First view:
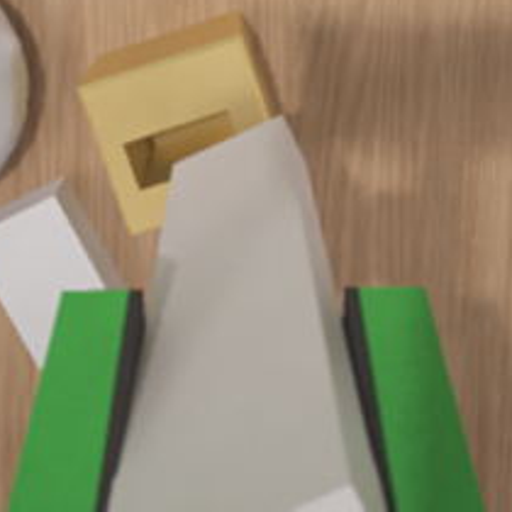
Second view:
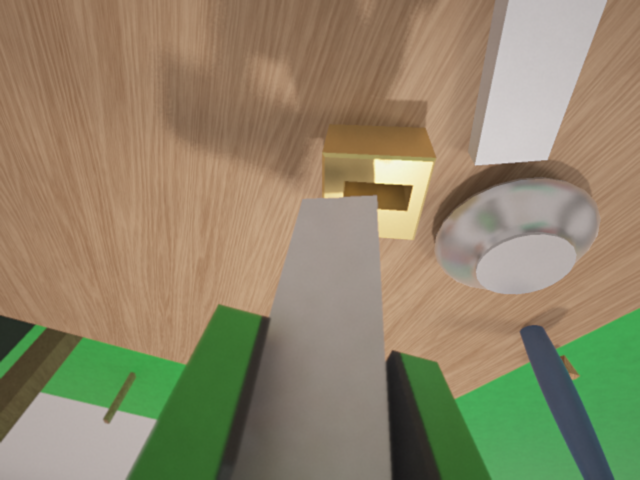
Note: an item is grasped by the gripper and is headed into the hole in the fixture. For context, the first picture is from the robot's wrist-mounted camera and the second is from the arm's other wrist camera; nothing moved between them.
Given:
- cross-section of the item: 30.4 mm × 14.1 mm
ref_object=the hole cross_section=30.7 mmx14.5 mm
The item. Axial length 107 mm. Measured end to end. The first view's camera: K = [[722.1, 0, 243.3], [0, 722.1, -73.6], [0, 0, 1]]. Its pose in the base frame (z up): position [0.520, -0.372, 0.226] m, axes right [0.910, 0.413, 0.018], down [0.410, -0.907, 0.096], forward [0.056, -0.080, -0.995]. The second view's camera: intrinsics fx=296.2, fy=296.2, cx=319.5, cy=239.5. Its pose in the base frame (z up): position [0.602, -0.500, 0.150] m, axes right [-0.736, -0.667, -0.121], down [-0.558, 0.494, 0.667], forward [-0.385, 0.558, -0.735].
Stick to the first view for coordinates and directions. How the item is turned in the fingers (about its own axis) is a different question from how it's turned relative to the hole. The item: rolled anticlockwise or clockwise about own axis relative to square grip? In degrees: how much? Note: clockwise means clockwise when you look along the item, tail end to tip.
anticlockwise, 25°
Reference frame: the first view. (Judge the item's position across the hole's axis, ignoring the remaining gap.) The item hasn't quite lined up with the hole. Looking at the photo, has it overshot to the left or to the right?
It has overshot to the right.
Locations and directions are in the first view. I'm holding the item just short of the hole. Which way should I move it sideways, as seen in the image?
Left.
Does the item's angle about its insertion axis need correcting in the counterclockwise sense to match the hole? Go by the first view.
No.
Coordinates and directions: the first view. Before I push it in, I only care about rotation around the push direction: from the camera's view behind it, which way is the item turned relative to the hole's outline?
Counterclockwise
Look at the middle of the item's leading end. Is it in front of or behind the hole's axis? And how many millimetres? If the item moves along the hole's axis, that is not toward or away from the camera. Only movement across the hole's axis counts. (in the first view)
in front, 4.1 mm
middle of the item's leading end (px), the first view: [239, 163]
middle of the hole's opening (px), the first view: [183, 150]
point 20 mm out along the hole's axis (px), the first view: [178, 183]
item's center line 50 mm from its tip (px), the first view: [242, 279]
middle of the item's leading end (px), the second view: [340, 211]
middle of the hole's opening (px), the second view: [376, 196]
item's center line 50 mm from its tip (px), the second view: [329, 310]
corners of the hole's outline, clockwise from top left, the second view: [343, 180], [413, 184], [407, 211], [342, 207]
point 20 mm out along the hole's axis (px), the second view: [377, 223]
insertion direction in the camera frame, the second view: [0.12, -0.67, 0.74]
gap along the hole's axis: 15.8 mm
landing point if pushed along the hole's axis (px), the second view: [342, 190]
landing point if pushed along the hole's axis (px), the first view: [239, 139]
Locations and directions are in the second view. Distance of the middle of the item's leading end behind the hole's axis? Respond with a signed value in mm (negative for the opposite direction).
-2.7
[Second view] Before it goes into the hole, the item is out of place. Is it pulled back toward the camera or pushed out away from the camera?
Pulled back
